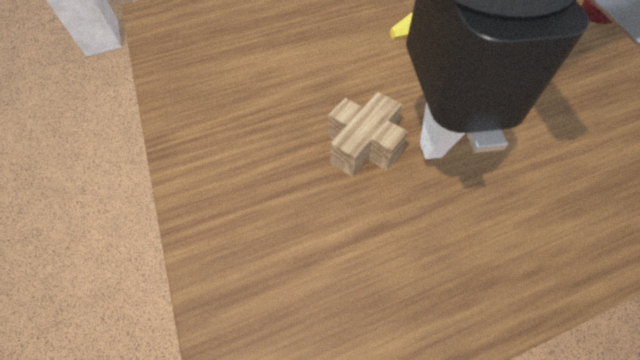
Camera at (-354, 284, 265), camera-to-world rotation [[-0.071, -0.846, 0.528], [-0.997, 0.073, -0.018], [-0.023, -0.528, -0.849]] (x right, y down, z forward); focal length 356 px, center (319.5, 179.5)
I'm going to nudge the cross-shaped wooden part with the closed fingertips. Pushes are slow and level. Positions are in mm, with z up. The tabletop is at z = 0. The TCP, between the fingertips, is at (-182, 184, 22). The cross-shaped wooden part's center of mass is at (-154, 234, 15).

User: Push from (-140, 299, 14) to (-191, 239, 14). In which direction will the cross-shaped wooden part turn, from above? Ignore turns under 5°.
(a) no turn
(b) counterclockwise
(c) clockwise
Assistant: b
